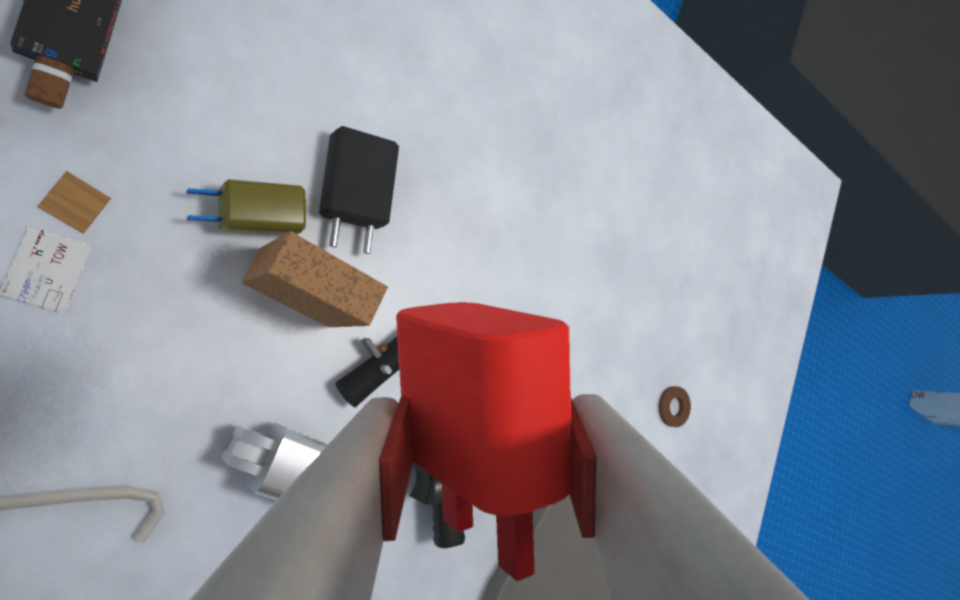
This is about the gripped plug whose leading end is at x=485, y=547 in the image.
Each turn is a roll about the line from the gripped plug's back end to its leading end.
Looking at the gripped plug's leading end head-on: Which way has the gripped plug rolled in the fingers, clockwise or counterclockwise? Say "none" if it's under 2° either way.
Clockwise

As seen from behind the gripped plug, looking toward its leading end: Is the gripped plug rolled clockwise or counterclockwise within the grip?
Counterclockwise

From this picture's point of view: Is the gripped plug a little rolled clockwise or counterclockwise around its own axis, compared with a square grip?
Counterclockwise
